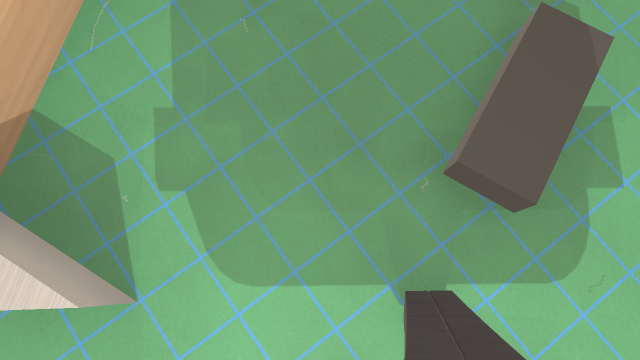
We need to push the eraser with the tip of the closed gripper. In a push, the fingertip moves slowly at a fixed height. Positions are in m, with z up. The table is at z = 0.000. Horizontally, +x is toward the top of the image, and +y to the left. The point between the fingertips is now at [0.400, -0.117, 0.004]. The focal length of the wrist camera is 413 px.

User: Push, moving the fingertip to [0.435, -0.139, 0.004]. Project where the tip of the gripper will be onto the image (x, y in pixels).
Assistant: [492, 183]

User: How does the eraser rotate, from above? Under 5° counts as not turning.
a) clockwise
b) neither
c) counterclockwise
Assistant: b
